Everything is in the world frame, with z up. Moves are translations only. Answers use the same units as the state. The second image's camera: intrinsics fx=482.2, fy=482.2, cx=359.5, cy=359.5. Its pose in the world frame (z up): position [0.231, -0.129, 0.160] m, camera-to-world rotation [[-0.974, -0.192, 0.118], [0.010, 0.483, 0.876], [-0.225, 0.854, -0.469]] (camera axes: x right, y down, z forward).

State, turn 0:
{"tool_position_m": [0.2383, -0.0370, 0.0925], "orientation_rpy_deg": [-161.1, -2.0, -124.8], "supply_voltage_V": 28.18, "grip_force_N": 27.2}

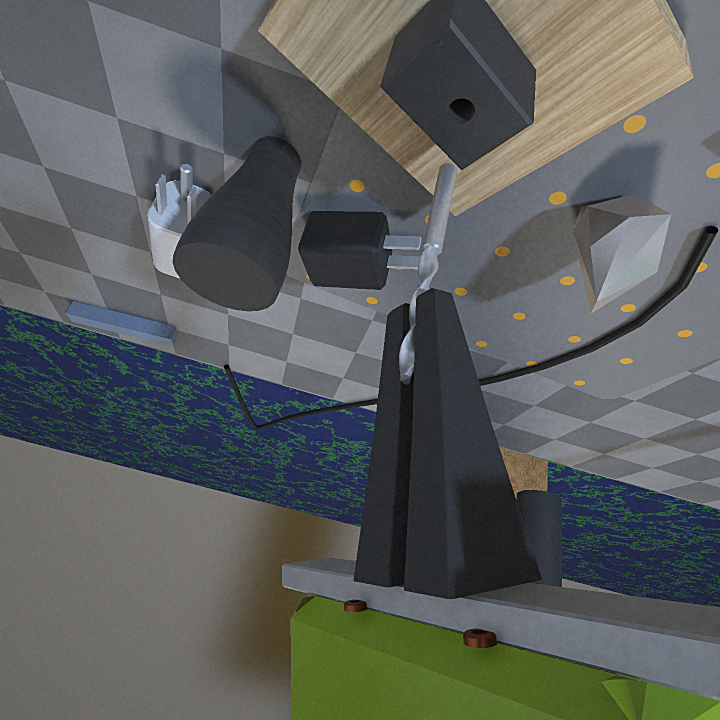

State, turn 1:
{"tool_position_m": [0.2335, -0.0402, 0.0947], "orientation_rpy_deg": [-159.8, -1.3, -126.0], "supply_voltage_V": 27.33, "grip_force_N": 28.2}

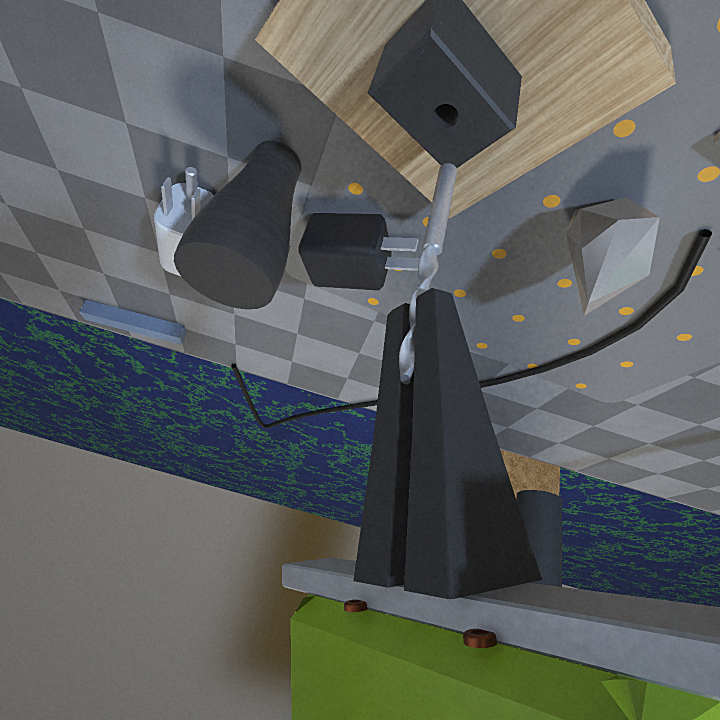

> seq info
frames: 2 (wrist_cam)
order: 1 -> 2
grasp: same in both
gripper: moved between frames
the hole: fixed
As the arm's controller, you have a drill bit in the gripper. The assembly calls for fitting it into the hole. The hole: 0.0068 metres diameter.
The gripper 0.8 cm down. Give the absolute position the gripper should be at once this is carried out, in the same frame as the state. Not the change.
[0.2335, -0.0402, 0.0867]
